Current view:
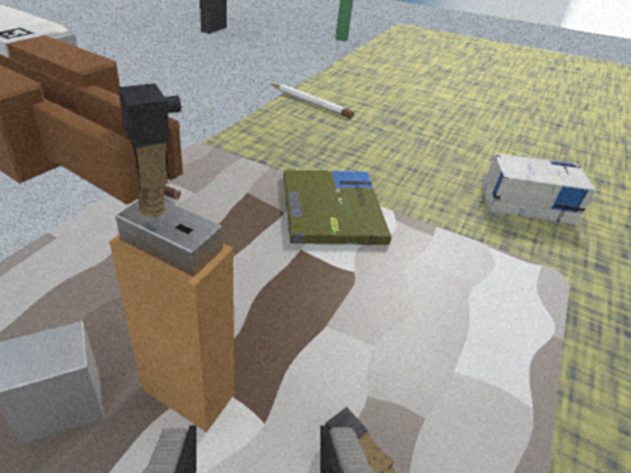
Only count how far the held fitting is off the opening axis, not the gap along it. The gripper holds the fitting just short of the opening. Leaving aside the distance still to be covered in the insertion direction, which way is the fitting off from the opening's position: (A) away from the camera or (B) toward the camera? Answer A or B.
A
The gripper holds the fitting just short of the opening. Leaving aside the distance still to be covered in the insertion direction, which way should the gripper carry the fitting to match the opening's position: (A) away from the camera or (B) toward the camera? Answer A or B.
B
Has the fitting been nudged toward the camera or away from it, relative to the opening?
Away from it
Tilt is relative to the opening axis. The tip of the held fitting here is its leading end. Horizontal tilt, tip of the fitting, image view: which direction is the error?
Left
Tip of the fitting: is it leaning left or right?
Left.
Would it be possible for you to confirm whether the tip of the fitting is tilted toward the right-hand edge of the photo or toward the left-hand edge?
It is tilted toward the left-hand edge.
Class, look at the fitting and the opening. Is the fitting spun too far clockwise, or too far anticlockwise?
clockwise
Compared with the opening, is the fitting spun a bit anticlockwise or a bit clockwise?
clockwise
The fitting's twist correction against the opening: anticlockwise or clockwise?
The twist correction is anticlockwise.
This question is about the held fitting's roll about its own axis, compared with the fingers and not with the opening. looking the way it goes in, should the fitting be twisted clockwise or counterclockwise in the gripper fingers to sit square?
counterclockwise
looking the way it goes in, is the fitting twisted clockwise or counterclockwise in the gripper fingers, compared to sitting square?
clockwise
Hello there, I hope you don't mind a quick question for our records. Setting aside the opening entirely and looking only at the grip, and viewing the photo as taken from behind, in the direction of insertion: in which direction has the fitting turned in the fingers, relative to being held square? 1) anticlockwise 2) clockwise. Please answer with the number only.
2
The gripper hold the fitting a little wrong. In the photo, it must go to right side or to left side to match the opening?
Right side
